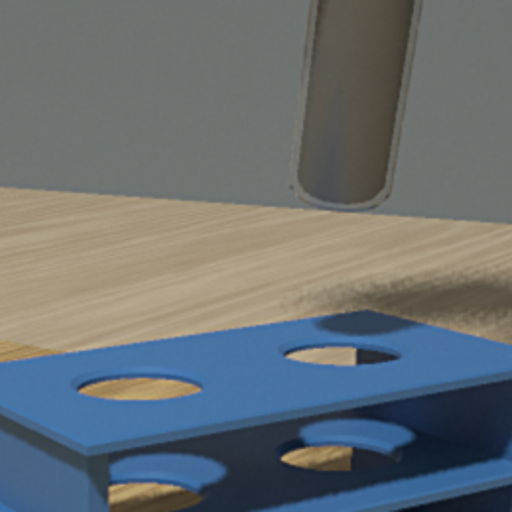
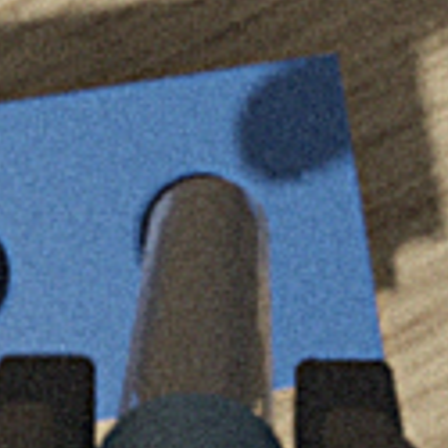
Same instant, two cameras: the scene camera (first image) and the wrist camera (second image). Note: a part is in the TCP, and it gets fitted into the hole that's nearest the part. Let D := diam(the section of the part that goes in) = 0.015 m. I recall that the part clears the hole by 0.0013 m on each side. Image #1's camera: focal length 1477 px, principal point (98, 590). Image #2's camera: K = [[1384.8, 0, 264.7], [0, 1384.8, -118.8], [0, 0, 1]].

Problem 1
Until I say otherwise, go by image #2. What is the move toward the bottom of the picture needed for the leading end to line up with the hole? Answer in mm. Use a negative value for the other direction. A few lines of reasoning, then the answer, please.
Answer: Leading end at (209, 230), hole at (201, 235)
Gap along the axis ≈ 22.8 mm
Pushed straight in, it lands at (201, 214)
Its miss has a component of 21.9 px toward the top of the picture
Scale that way ≈ 7.26 px/mm
Offset = 21.9 / 7.26 = 3.0 mm
Answer: 3.0
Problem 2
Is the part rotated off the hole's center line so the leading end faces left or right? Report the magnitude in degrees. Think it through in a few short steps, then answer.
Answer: Leading end at (209, 230)
30 mm back along its center line: (201, 351)
If it were straight, that would be at (224, 259)
The difference has a component of 22.0 px left
At about 9.63 px/mm, that's 22.0 / 9.63 = 2.3 mm
Its rear end leans asin(2.3 / 30) = 4° that way, so its leading end points right
Answer: right, 4°
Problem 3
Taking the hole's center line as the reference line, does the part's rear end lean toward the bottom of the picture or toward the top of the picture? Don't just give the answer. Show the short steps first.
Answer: Leading end at (209, 230)
30 mm back along its center line: (201, 351)
If it were straight, that would be at (224, 259)
The difference has a component of 94.8 px toward the bottom of the picture
At about 9.96 px/mm, that's 94.8 / 9.96 = 9.5 mm
Its rear end leans asin(9.5 / 30) = 18° that way, so its leading end points toward the top of the picture
Answer: down
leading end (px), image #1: (339, 191)
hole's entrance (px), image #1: (342, 350)
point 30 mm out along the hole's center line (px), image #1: (351, 142)
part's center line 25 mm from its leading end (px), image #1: (363, 19)
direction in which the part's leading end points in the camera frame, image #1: [-0.03, 0.76, 0.65]
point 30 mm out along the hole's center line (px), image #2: (212, 261)
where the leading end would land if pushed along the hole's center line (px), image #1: (333, 346)
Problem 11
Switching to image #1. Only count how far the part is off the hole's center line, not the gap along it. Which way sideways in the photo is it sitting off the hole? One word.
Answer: left
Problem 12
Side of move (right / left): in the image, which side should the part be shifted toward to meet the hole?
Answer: Right
